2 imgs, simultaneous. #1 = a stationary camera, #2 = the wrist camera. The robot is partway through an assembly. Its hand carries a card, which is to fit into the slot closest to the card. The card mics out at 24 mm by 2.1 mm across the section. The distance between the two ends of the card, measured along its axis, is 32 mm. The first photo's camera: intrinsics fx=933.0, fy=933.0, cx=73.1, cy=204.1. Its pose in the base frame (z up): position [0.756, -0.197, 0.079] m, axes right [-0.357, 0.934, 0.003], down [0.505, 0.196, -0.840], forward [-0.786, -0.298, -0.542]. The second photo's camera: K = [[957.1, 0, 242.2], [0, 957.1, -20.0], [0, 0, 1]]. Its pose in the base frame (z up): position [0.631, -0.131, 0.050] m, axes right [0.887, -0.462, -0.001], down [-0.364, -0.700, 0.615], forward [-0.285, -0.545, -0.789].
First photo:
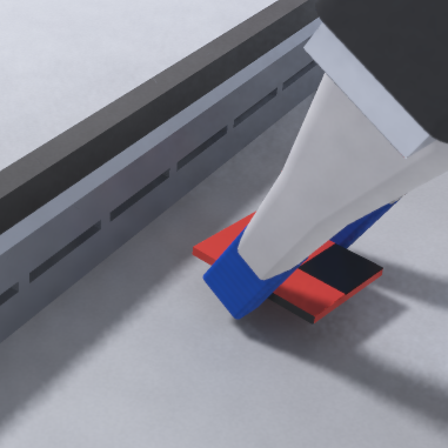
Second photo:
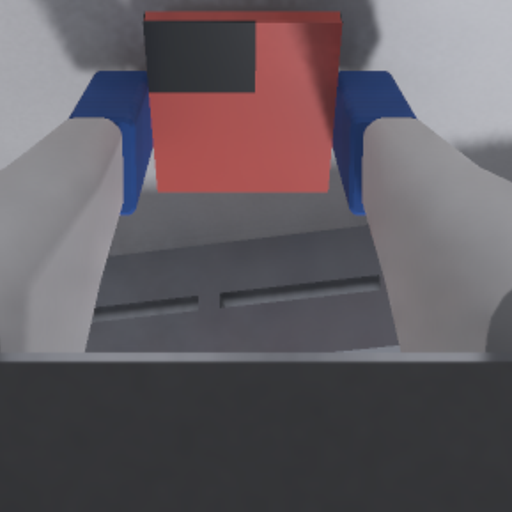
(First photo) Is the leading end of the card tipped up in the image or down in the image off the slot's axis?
Up

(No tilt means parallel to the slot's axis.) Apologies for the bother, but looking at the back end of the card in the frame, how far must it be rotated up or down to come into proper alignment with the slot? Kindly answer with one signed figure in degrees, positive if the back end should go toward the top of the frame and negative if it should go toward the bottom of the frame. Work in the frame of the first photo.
+6°

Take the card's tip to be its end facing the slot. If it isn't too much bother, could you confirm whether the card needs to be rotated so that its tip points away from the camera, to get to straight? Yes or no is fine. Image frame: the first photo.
No

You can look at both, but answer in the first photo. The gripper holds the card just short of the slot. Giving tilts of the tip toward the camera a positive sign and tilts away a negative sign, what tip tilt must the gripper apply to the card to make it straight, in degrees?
+9°

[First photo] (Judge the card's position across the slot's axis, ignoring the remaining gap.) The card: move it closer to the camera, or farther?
Closer

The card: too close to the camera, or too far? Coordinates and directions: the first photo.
Too far

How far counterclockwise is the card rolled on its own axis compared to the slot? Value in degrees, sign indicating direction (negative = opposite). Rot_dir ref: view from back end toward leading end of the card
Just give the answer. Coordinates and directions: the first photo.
0
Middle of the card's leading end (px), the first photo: x=228, y=229
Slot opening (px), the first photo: x=140, y=194
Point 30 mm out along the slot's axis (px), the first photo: x=257, y=239
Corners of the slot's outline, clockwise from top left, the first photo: x=109, y=212, x=169, y=167, x=169, y=177, x=109, y=222
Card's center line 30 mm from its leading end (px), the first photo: x=341, y=290
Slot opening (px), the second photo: x=299, y=291
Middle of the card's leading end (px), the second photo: x=242, y=187
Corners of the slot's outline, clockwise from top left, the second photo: x=220, y=292, x=379, y=274, x=381, y=289, x=219, y=308
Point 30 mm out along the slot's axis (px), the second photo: x=263, y=160
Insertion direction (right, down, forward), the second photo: [0.19, 0.77, 0.60]
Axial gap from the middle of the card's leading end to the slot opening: 21 mm
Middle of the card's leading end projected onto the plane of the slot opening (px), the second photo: x=268, y=273
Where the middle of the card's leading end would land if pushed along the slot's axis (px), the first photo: x=151, y=199
